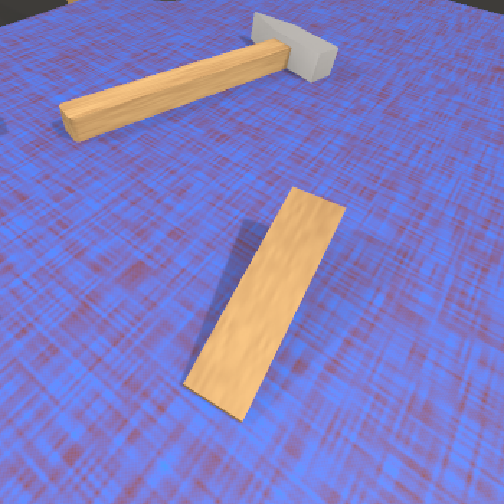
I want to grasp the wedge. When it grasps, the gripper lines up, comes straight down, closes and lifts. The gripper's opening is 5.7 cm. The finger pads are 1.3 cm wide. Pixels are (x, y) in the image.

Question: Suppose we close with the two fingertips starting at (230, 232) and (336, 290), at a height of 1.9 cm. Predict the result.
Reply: It's held firmly, and lifts cleanly.
